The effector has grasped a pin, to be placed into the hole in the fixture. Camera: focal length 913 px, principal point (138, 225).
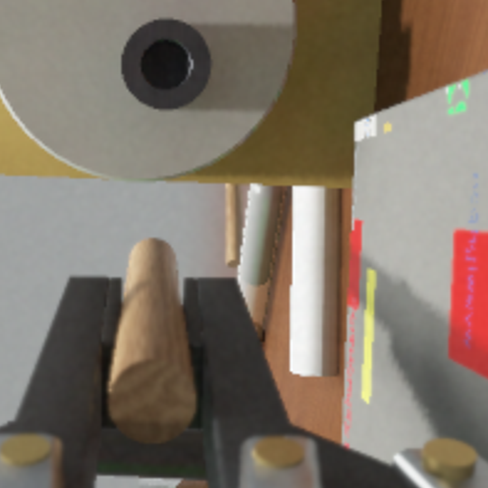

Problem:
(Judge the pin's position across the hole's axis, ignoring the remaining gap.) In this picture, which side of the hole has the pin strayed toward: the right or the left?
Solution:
It has strayed toward the left.

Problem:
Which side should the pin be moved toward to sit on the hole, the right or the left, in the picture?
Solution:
right

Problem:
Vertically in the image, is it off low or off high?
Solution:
Low

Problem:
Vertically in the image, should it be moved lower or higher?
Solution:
Higher
